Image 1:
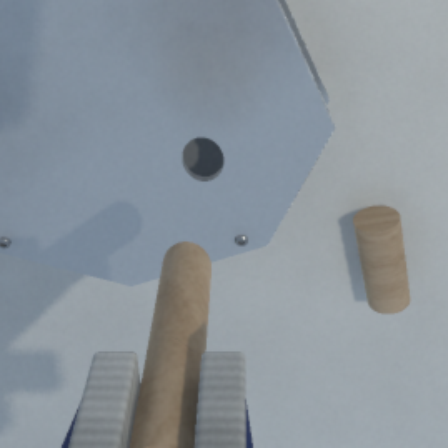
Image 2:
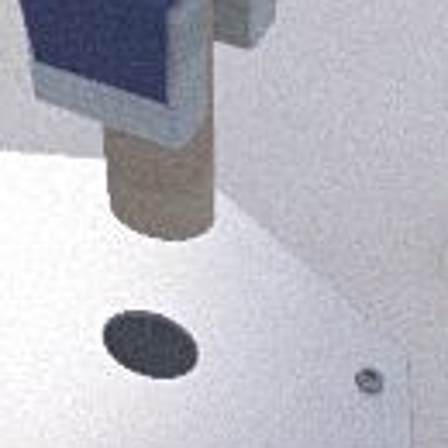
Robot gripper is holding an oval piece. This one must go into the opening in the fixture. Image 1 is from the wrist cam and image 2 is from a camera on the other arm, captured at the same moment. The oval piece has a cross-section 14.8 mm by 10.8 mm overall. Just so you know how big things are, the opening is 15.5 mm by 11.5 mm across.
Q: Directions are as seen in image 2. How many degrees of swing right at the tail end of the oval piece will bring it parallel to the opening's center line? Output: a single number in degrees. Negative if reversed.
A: 4
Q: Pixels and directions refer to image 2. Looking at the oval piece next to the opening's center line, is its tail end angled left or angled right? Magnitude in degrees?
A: Left, 4 deg
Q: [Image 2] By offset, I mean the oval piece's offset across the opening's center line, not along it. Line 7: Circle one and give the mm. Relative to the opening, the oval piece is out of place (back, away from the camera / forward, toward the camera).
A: Forward, toward the camera, 1 mm
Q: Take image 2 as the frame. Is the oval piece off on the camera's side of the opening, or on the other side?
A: the camera's side
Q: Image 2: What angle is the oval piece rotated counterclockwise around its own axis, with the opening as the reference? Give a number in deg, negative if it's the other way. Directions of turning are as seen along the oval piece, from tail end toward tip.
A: -2
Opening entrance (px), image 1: (203, 159)
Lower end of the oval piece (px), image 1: (187, 267)
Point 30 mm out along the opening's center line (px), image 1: (192, 248)
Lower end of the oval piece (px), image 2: (160, 207)
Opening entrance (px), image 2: (149, 343)
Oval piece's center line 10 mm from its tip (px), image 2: (158, 154)
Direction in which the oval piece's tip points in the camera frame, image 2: [0.14, 0.71, 0.69]
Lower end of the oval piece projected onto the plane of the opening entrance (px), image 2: (153, 350)
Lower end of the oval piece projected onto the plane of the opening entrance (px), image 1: (200, 163)
